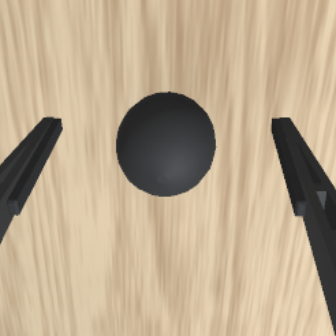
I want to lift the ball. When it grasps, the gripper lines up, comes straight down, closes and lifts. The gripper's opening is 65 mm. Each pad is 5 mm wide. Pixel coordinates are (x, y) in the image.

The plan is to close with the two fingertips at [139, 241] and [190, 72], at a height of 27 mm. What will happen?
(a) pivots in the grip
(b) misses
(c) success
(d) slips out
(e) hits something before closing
d
